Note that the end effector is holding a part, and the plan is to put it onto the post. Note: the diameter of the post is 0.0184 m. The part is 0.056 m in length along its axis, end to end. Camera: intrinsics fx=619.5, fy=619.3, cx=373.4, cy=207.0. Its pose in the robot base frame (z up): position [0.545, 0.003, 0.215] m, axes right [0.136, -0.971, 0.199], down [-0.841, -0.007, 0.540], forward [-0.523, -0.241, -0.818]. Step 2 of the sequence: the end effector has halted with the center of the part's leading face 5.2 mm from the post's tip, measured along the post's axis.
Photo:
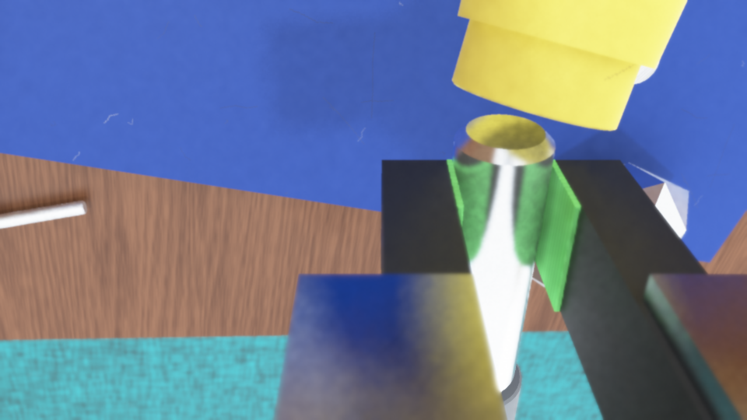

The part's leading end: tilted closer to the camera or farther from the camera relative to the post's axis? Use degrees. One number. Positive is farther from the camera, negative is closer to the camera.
-17

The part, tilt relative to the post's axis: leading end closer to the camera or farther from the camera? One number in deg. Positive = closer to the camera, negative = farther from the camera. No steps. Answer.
17

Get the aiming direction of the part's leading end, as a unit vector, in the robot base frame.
[-0.97, 0.16, 0.19]

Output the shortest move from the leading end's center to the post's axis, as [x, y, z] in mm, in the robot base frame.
[-0.6, 4.1, -0.5]

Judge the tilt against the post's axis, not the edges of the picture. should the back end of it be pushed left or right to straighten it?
left

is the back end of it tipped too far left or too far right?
right

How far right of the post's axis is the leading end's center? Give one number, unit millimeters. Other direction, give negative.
4.0

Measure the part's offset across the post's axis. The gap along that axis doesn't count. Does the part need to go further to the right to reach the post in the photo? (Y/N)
N

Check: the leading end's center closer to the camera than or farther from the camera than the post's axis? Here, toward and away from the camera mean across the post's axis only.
Farther

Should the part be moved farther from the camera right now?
No

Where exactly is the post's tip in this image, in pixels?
[505, 131]

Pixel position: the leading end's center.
[532, 104]

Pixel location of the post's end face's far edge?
[508, 115]

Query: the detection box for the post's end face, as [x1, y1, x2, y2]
[465, 114, 545, 149]

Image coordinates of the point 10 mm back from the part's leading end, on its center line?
[551, 48]

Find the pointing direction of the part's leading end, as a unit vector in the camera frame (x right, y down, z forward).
[-0.25, 0.92, 0.32]

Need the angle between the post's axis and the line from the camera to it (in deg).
64

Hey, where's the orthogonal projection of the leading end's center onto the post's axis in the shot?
[509, 104]

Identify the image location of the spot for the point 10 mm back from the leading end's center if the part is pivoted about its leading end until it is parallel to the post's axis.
[540, 49]

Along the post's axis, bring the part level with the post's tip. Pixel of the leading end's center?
[528, 130]
